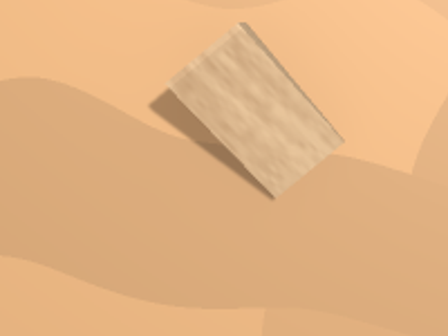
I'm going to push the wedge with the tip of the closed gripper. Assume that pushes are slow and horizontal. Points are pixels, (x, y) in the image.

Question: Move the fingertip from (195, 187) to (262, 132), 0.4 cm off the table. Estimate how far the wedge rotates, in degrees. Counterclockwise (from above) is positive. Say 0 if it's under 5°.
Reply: 37
